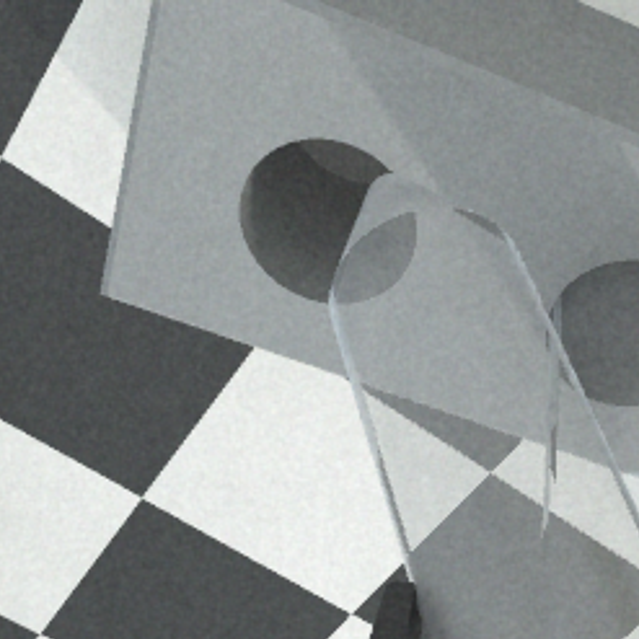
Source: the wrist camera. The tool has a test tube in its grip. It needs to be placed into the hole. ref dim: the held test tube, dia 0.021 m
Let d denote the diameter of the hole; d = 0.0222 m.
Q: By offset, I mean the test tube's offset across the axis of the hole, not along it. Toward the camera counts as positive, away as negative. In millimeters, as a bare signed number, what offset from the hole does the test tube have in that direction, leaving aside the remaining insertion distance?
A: 12.7
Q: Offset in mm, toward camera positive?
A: 12.7 mm
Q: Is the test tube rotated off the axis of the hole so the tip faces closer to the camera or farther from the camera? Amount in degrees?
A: 1.7 deg closer
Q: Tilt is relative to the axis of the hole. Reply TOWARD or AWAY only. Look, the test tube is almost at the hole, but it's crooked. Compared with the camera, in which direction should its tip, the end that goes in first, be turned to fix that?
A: AWAY
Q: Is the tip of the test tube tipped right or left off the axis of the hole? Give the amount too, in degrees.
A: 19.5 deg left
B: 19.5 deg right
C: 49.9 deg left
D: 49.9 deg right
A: A
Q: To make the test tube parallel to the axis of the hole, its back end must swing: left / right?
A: left
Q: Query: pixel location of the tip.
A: x=390, y=194
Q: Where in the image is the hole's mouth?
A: x=328, y=225
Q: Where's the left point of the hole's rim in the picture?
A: x=240, y=196
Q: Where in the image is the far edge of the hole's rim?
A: x=309, y=299
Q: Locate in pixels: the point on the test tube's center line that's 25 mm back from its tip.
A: x=442, y=332
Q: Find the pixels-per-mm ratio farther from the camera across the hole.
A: 7.2
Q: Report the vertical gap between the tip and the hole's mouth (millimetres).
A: 12.0
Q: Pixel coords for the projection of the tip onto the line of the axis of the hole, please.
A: x=314, y=273
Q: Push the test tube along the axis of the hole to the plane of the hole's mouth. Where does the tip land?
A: x=401, y=148
